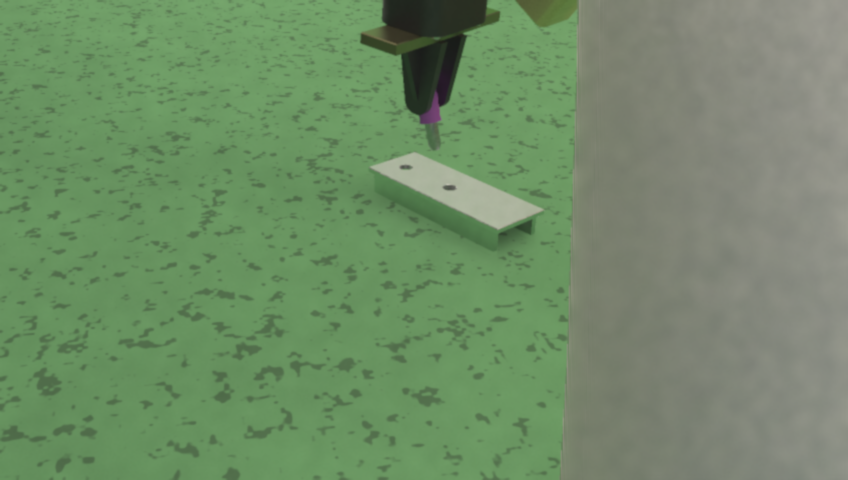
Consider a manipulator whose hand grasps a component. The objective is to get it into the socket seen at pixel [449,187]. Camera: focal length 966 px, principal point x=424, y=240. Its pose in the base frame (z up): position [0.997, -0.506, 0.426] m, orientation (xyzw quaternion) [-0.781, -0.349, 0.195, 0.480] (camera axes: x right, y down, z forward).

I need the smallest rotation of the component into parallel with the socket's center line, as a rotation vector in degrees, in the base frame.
[-1, 16, 0]

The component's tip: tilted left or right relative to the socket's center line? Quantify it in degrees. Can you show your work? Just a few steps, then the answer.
Tip at x=435, y=149
20 mm back along its center line: x=429, y=113
If it were straight, that would be at x=437, y=114
The difference has a component of 8.0 px left
At about 1.87 px/mm, that's 8.0 / 1.87 = 4.3 mm
Its top leans asin(4.3 / 20) = 12° that way, so its tip points right
=> 12° right

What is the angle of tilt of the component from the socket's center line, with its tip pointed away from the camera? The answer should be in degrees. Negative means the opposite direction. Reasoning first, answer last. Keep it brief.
If it were straight, the component would be seen about 68° from end-on
It's seen about 79° from end-on
Its top leans 79 - 68 = 11° away from the camera, so its tip points toward the camera
=> -11

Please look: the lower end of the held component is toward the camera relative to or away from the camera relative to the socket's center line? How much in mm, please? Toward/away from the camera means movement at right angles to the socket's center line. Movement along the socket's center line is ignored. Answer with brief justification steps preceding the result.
Tip at x=435, y=149, socket at x=449, y=187
Gap along the axis ≈ 26.6 mm
Pushed straight in, it lands at x=433, y=194
Its miss has a component of 7.5 px toward the camera
Scale that way ≈ 0.75 px/mm
Offset = 7.5 / 0.75 = 10.0 mm
=> 10.0 mm toward

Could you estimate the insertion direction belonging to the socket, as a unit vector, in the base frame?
[0.00, 0.00, -1.00]

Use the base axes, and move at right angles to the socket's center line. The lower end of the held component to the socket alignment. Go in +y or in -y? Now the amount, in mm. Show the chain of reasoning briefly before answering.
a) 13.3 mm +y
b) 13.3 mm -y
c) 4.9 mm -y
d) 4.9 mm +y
Move right ≈ 8.7 mm, along [0.71, 0.71, 0.00]
Move away from the camera ≈ 10.0 mm, along [-0.71, 0.71, 0.00]
y: 8.7 × 0.71 + 10.0 × 0.71 = 13.3 mm
=> a

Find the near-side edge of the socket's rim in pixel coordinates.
x=449, y=190

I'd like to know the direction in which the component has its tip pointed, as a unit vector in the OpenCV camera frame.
[0.18, 0.94, 0.28]

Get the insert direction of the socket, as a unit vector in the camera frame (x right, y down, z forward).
[-0.03, 0.89, 0.46]
